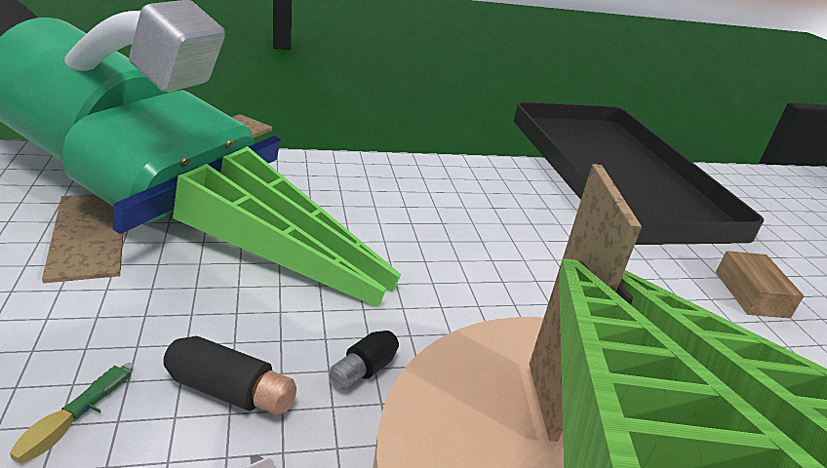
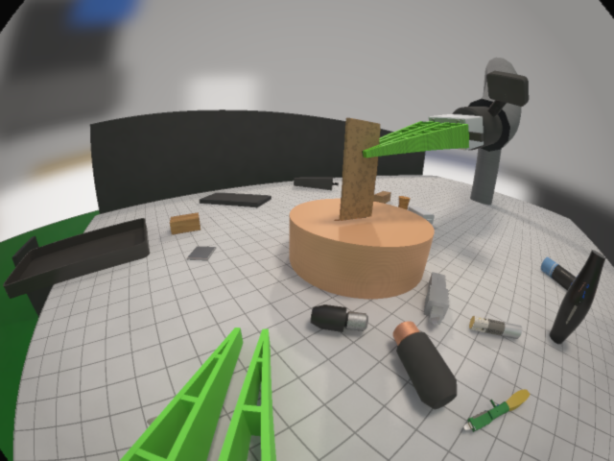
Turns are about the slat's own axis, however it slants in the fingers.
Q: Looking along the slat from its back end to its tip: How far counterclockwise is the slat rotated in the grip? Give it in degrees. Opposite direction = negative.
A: +4

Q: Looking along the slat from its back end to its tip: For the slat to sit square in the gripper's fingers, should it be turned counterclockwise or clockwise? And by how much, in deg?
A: Clockwise, 4°

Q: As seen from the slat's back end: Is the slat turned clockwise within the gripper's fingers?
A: No

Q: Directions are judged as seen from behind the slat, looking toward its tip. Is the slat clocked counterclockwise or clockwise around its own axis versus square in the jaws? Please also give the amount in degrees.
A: Counterclockwise, 4°
